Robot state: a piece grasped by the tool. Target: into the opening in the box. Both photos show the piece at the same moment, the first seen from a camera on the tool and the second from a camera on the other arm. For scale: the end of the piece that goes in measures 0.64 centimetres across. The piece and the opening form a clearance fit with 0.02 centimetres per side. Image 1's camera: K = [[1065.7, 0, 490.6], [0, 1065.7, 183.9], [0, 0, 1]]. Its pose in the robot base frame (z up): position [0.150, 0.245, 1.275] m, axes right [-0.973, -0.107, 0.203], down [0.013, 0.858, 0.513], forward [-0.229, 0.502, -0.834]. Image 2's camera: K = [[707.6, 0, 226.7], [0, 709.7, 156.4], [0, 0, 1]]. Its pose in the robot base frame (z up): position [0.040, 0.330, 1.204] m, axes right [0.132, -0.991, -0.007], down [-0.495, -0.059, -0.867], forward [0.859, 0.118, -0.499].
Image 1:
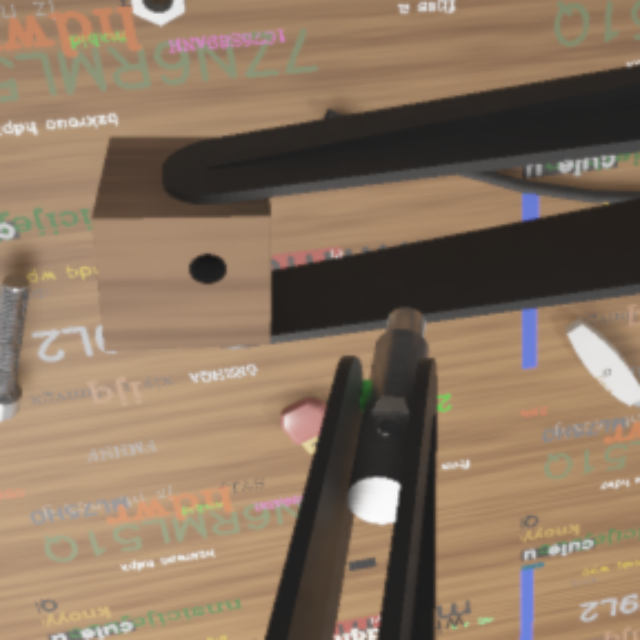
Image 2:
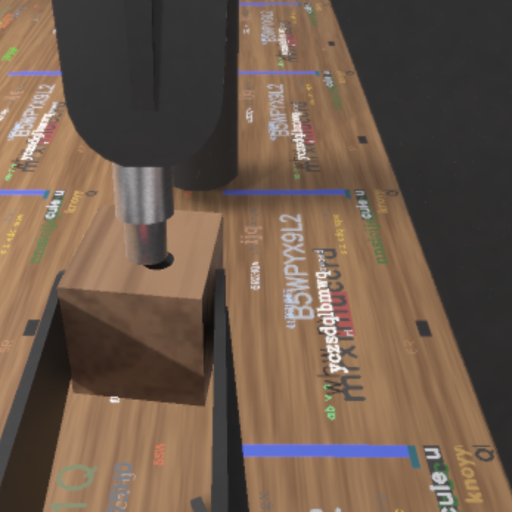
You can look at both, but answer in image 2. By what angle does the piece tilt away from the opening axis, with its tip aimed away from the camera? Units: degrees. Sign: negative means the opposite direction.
-13

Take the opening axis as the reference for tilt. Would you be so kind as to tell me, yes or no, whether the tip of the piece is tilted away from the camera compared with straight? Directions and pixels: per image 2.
No

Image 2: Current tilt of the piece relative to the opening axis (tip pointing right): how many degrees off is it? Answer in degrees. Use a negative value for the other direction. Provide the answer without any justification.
-1

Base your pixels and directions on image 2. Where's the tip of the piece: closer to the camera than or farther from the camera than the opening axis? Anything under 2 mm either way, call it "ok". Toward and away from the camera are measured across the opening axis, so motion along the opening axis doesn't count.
closer

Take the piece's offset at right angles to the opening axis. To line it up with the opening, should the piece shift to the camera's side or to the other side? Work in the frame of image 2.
the other side
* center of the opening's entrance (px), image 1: (207, 269)
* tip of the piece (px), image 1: (406, 321)
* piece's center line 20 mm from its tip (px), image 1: (393, 407)
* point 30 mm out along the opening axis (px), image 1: (201, 378)
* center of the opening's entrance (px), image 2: (158, 259)
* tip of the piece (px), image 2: (146, 256)
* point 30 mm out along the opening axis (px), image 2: (149, 133)
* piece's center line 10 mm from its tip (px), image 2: (144, 194)
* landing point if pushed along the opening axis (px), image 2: (156, 380)
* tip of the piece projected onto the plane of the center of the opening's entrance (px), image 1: (389, 234)

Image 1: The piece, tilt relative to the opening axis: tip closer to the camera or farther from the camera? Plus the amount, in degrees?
1 degree closer
